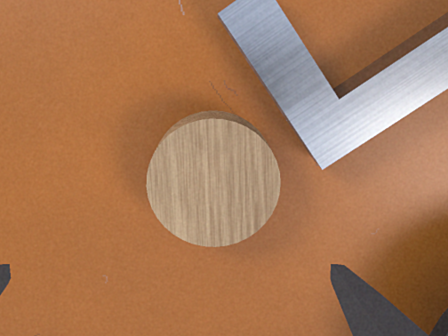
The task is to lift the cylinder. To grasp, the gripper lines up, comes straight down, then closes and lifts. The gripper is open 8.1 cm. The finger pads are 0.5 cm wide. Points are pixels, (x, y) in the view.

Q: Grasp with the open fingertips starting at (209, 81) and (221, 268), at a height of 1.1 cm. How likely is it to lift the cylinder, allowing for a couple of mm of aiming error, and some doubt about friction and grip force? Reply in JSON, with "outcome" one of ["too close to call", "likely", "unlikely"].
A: {"outcome": "likely"}
